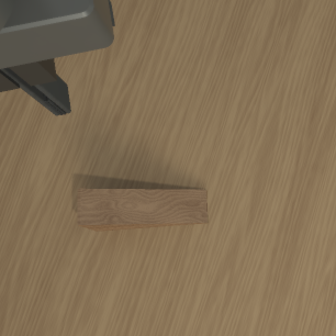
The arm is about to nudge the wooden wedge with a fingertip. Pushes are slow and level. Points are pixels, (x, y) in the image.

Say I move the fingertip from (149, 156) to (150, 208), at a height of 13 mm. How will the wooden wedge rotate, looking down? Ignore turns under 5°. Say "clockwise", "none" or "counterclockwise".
clockwise
